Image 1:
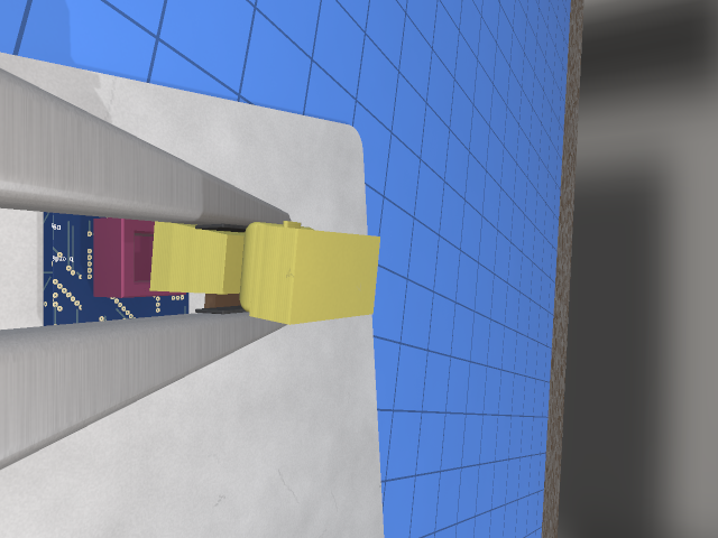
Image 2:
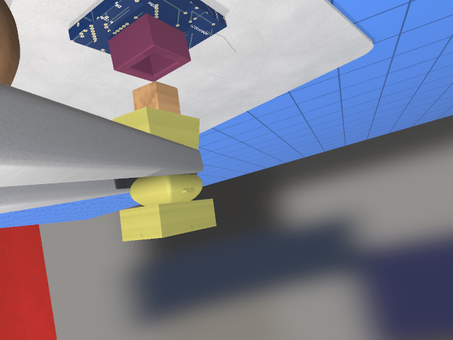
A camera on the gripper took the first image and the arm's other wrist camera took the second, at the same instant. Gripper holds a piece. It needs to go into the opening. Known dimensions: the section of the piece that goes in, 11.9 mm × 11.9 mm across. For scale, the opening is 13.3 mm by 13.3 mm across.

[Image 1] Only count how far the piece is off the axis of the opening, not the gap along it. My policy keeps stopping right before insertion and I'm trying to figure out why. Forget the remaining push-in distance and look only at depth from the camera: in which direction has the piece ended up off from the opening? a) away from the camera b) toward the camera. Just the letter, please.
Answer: b
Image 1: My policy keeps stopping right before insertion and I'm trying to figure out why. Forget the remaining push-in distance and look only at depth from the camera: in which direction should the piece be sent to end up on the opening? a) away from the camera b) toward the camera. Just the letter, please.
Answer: a
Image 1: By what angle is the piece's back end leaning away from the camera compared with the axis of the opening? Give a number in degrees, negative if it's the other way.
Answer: -1
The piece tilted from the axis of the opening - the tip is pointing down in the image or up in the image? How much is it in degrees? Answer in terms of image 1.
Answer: 6° up
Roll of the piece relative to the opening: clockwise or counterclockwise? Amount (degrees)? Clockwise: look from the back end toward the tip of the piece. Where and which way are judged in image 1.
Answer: 0°
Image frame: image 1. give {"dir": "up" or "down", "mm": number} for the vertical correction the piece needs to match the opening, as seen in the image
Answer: {"dir": "down", "mm": 1.5}
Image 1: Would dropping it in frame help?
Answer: Yes
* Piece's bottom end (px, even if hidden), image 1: (171, 252)
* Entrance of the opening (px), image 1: (156, 257)
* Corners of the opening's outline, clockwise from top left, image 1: (135, 232), (175, 235), (175, 281), (135, 282)
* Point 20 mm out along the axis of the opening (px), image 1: (206, 257)
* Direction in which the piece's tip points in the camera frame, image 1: [-0.83, -0.11, 0.54]
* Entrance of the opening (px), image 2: (153, 65)
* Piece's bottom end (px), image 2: (155, 88)
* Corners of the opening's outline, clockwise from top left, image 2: (129, 69), (153, 53), (177, 62), (153, 76)
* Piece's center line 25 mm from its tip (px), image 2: (162, 153)
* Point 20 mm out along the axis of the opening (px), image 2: (164, 113)
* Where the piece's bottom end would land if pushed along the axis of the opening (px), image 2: (149, 61)
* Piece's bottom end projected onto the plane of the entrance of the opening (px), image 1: (144, 252)
